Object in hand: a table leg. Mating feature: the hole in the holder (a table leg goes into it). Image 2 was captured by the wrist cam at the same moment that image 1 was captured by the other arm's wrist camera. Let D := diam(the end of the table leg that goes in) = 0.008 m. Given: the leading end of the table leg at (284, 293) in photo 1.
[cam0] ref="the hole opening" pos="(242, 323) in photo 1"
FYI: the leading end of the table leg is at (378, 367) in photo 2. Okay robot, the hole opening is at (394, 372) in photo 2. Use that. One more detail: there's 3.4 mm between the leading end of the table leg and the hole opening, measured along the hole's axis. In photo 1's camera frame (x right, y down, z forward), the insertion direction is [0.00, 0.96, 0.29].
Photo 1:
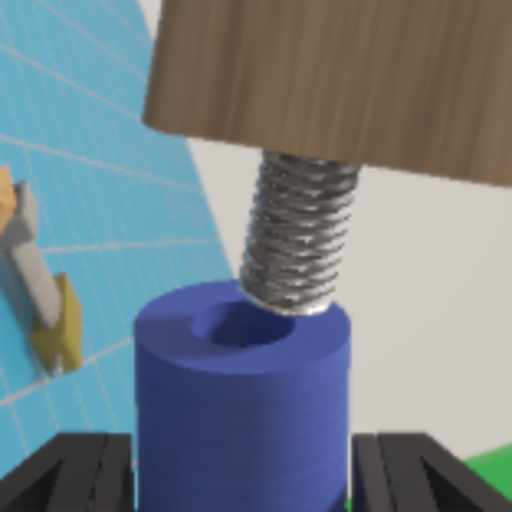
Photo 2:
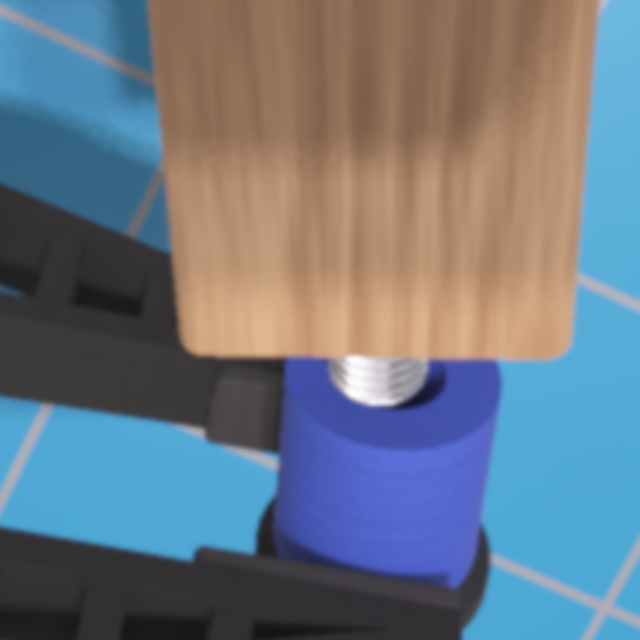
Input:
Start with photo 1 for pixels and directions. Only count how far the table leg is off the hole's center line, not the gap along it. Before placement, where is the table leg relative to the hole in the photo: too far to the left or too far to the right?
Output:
It's too far to the right.
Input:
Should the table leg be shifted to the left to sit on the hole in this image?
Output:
Yes
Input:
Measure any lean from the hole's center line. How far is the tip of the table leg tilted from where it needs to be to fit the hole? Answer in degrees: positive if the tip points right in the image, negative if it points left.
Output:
-10°
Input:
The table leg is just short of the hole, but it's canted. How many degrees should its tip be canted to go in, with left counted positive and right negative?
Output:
-10°
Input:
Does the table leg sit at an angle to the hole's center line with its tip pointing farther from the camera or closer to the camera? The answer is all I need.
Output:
farther
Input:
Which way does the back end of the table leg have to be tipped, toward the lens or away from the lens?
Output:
Away from the lens
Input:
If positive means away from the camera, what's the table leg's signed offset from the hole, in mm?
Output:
-1.5 mm
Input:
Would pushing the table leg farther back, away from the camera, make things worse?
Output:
No
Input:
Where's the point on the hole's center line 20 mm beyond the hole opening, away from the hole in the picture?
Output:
(242, 86)
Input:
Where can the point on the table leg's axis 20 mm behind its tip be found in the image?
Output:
(332, 59)
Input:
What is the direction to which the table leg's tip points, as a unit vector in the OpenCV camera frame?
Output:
[-0.17, 0.91, 0.37]
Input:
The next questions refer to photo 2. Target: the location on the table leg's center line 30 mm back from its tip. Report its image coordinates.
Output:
(377, 84)
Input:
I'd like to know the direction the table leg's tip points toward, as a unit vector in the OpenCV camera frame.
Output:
[0.02, 0.75, 0.66]
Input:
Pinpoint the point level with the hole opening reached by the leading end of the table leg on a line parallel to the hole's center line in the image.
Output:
(375, 399)
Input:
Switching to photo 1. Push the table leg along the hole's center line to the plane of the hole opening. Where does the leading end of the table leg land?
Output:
(283, 331)
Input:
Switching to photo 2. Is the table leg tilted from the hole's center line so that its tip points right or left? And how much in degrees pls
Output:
right, 4°
